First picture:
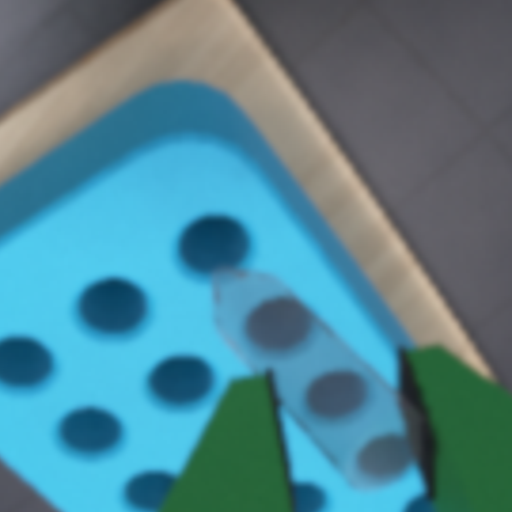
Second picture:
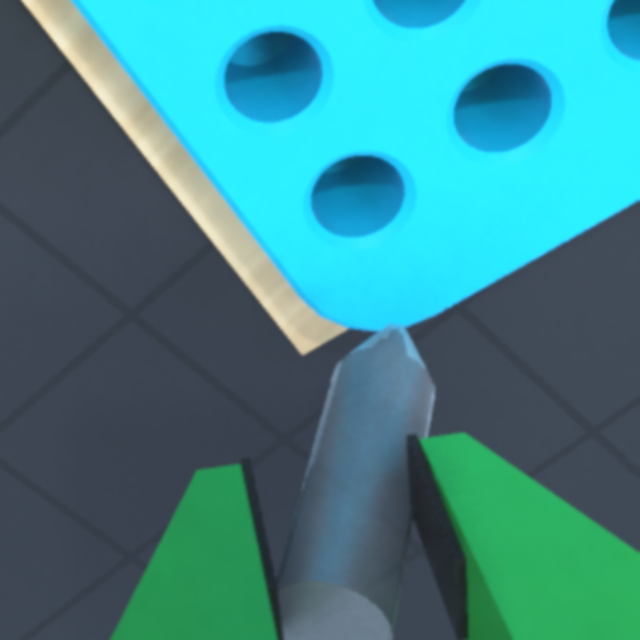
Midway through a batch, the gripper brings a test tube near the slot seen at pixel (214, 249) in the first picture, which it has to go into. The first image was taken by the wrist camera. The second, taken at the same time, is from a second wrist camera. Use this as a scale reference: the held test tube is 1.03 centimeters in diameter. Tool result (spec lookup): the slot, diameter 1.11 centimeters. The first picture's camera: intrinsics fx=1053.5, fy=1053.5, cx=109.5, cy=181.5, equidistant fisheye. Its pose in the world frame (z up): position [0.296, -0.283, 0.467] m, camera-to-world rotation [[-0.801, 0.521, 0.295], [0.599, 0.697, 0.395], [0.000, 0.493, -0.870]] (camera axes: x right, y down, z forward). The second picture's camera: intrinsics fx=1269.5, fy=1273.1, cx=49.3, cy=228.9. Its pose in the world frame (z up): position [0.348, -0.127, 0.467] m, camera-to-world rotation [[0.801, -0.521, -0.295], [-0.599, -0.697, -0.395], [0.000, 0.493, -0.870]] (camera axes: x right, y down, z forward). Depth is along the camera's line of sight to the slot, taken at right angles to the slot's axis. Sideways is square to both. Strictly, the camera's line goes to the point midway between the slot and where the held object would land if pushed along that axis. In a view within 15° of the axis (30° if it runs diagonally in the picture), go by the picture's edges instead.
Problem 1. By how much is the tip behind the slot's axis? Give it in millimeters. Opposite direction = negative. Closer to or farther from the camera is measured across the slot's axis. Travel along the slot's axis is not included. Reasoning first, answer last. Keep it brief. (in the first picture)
The first picture: tip at [220, 275], slot at [214, 249]
The second picture: tip at [395, 333], slot at [359, 201]
Let g be the gap along the axis, d the offset away from the first picture's camera, and s the offset to the right in the first picture
s ≈ 0.2 mm
In the first picture it looks 3.6 mm out along the axis: 0.55 g + 0.83 d = 3.6
In the second picture it looks 14.5 mm out along the axis: 0.52 g - 0.82 d - 0.25 s = 14.5
Solving: g = 17.0 mm, d = -6.9 mm
=> -6.9

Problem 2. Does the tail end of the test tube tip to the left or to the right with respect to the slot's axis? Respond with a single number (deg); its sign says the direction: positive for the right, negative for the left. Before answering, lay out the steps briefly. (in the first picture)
Tip at [220, 275]
30 mm back along its center line: [336, 398]
If it were straight, that would be at [243, 431]
The difference has a component of 97.2 px to the right
At about 9.1 px/mm, that's 97.2 / 9.1 = 10.7 mm
Its tail end leans asin(10.7 / 30) = 21° that way, so its tip points to the left
=> 21

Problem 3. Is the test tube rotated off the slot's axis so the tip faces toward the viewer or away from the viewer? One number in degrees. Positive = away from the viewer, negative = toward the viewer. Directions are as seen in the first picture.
2
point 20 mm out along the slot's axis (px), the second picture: [400, 293]
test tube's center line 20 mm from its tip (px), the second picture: [366, 458]
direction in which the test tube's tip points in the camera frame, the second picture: [0.35, -0.54, 0.77]
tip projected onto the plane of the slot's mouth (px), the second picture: [361, 252]
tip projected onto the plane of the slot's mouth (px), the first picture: [209, 209]
